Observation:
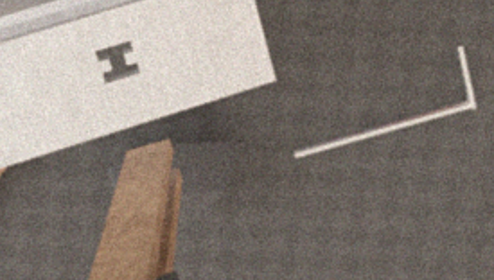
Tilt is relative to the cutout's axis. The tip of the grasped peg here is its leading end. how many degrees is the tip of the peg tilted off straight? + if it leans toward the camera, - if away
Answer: -8°

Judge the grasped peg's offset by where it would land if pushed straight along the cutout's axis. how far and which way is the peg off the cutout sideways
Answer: 4.9 mm right

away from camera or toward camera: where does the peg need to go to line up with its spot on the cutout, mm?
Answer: toward camera, 4.1 mm

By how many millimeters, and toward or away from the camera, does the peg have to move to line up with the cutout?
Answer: 4.1 mm toward the camera.

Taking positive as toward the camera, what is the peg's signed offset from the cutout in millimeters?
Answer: -4.1 mm

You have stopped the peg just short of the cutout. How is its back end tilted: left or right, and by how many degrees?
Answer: Left, 8°

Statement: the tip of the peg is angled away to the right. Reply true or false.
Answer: true

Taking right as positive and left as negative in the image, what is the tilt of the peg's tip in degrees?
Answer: 8°
